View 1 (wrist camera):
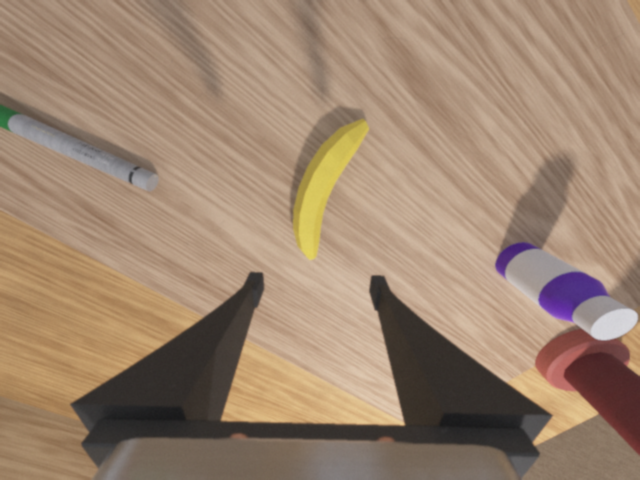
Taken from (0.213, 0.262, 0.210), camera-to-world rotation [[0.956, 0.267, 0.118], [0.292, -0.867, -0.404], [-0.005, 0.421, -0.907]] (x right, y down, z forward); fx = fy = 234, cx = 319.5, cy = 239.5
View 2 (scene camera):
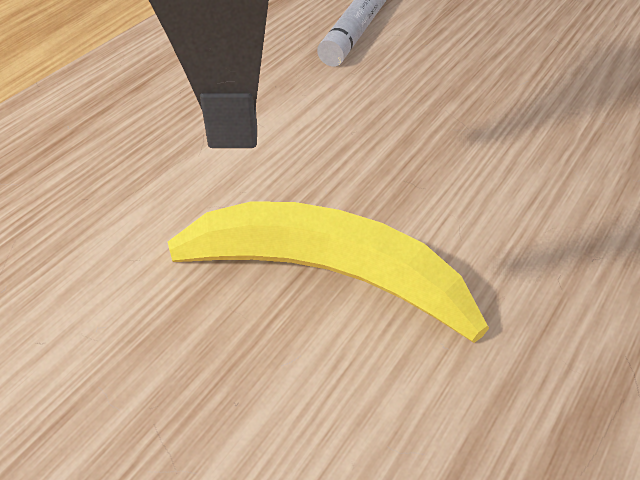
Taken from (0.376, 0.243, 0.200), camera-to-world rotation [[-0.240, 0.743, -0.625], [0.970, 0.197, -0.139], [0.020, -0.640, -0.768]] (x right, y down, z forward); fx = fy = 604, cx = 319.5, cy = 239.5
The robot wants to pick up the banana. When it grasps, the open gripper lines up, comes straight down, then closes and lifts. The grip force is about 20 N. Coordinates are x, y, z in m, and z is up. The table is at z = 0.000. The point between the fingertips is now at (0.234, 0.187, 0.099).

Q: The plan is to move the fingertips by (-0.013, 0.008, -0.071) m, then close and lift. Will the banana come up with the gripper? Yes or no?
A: No

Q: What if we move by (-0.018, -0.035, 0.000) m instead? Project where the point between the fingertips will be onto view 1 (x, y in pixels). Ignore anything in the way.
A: (273, 319)

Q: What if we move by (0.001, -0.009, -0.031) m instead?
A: (315, 266)

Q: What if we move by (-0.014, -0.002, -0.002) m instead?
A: (293, 277)

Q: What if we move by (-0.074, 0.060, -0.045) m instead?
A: (229, 129)

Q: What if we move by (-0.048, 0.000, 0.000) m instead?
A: (232, 260)

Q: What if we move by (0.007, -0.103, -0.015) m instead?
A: (288, 374)

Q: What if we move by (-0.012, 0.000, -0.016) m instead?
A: (298, 261)

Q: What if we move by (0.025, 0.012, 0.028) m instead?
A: (375, 311)
